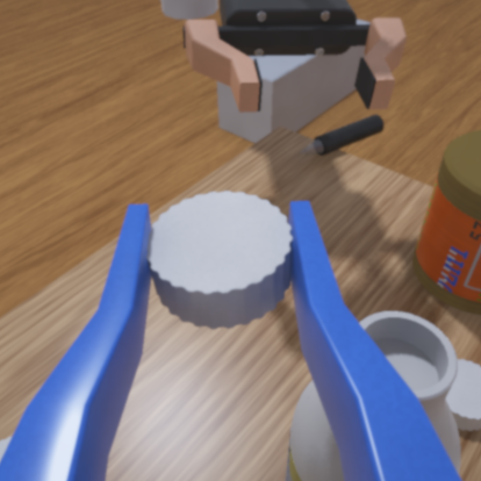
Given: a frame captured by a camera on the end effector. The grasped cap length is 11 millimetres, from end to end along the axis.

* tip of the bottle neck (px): [403, 351]
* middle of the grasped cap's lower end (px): [223, 272]
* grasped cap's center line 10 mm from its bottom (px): [218, 240]
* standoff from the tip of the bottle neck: 17.7 mm
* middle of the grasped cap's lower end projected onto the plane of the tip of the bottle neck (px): [226, 321]
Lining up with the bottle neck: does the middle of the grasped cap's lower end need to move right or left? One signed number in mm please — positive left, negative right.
-41.8
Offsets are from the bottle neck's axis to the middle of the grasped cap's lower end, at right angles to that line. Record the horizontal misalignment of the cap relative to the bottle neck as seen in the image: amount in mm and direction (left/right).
41.8 mm left
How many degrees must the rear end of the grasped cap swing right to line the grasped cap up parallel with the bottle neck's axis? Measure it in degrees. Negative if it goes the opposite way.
3
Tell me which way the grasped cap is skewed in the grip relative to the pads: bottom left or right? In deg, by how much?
right, 5°
